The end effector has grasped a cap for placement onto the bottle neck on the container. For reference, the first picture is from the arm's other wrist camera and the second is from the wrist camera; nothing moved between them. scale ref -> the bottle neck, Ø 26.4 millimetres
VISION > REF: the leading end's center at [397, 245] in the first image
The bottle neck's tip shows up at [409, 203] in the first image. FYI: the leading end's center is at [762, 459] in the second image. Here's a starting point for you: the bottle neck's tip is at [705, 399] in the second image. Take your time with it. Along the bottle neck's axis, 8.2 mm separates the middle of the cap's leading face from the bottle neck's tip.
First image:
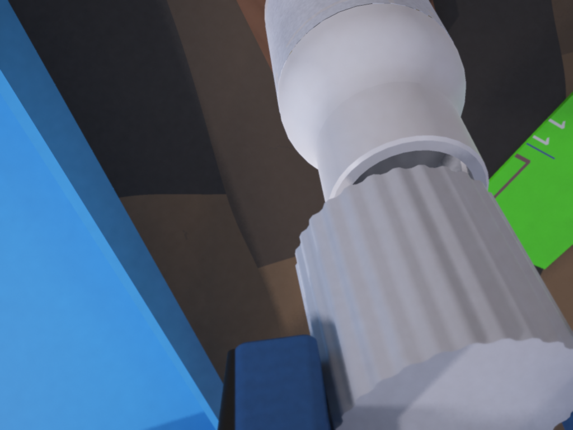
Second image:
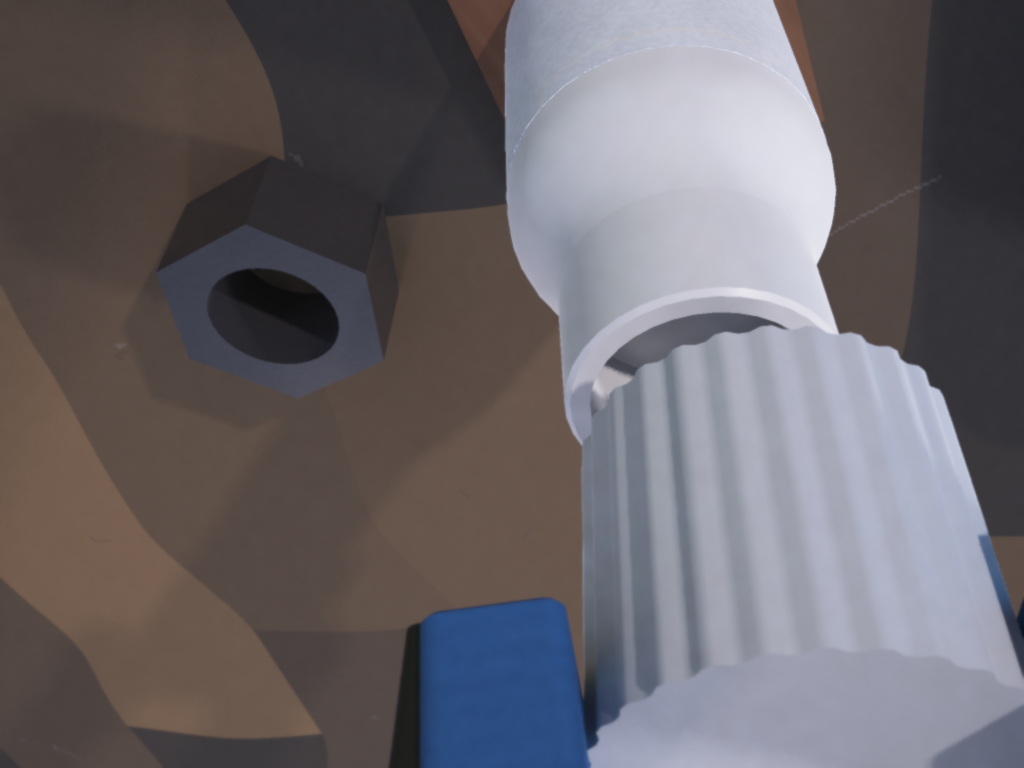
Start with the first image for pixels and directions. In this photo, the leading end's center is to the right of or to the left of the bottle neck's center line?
left
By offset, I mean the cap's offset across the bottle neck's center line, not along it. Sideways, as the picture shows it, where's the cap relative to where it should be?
Too far left
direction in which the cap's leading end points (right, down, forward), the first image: [-0.16, -0.68, 0.71]
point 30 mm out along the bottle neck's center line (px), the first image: [466, 363]
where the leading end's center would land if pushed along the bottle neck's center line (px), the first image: [385, 208]
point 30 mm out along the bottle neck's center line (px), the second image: [760, 689]
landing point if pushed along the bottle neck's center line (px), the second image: [747, 392]
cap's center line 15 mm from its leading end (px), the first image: [428, 325]
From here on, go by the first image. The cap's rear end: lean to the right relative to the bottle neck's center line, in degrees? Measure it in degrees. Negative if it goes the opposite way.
3
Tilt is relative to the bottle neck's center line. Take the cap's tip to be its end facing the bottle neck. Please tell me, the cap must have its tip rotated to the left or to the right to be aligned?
To the right.
